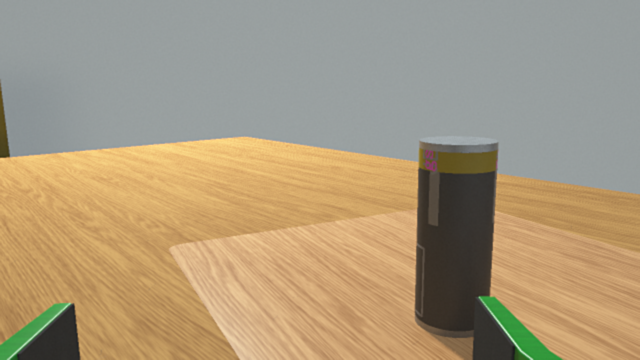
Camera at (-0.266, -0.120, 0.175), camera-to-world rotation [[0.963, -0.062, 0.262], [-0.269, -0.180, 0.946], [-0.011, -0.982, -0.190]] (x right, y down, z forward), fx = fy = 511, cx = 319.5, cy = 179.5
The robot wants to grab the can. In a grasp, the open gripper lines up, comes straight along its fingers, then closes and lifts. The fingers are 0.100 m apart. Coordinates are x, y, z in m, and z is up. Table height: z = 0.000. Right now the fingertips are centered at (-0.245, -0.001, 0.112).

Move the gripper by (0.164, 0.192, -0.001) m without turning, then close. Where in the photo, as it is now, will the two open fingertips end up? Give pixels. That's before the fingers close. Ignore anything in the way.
(385, 175) and (529, 173)

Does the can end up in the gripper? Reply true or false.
true
